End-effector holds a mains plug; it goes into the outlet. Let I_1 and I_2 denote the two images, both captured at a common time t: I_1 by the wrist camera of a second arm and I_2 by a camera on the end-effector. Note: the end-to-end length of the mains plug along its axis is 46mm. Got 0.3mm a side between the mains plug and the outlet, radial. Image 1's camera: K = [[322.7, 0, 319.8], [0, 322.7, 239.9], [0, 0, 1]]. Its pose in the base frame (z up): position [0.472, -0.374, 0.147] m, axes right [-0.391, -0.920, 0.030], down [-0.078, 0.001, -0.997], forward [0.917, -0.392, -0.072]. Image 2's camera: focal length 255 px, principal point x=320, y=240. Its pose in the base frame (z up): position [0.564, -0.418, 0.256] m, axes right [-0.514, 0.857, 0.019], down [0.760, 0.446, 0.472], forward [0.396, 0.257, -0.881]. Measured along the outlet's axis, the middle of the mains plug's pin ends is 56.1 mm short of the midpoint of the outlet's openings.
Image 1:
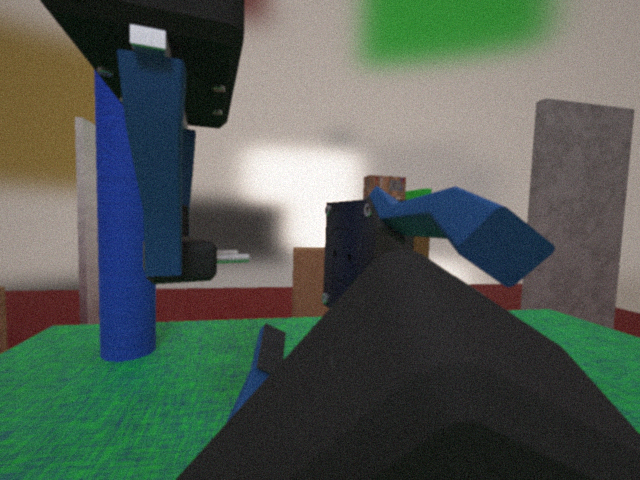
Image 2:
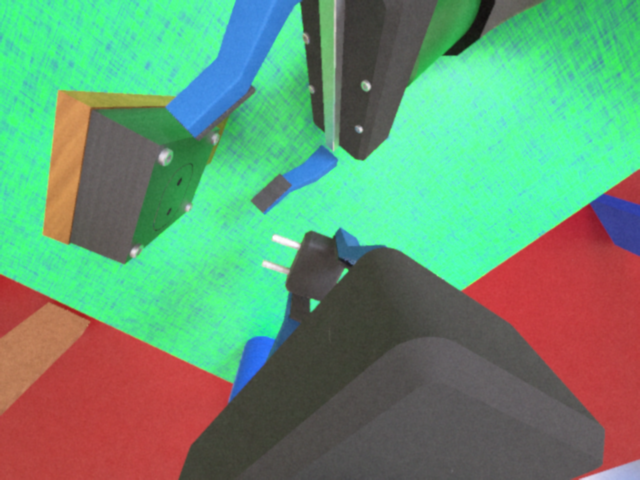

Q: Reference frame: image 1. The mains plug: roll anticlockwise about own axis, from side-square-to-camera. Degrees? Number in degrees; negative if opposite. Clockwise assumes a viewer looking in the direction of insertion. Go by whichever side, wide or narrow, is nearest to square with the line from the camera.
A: -7.3
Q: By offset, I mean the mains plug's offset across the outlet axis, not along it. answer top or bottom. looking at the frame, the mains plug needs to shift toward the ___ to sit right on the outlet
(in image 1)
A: bottom
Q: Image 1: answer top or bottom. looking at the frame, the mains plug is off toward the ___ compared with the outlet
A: top
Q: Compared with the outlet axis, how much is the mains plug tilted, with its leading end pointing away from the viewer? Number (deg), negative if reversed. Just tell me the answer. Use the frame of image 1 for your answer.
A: 8.0
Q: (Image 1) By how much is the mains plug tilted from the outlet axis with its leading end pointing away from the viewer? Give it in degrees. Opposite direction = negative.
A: 8.0
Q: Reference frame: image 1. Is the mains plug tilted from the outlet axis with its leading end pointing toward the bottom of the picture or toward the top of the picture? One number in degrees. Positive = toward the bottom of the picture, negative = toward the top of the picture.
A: -0.4
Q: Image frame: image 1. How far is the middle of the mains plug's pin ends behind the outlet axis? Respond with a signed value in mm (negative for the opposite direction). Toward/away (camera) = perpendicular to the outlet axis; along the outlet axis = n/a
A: 4.2
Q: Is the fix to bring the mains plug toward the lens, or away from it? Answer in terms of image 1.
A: Toward the lens, 4.2 mm.
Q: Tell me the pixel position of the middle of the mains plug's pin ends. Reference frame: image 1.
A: x=242, y=255
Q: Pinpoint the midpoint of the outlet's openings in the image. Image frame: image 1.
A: x=341, y=255
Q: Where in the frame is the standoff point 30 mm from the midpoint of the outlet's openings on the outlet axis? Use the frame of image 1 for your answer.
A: x=292, y=256
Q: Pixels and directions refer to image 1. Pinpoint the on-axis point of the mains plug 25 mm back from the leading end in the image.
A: x=192, y=257
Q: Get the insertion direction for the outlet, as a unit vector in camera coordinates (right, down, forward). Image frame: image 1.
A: [0.92, 0.00, 0.39]
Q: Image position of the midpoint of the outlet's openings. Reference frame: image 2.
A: x=174, y=197
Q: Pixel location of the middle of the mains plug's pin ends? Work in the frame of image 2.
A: x=267, y=249
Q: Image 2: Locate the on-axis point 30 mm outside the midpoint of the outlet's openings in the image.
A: x=228, y=223
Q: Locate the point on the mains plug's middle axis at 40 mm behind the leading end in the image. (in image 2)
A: x=329, y=271
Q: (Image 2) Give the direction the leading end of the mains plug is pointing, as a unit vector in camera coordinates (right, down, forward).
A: [-0.92, -0.34, -0.19]
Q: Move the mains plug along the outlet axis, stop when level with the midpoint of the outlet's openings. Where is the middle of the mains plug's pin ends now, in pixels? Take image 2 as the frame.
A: x=171, y=204
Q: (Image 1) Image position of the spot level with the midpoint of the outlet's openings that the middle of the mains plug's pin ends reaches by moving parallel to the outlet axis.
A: x=338, y=254
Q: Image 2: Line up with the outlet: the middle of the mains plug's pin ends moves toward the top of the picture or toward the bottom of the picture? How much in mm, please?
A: up, 3.9 mm
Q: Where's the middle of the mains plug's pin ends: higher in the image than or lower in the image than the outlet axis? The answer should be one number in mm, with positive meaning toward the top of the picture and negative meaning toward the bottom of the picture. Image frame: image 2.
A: -3.9
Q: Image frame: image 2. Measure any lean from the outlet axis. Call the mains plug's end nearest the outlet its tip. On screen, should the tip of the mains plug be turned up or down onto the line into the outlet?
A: up
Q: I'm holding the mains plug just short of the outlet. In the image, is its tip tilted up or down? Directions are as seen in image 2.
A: Down
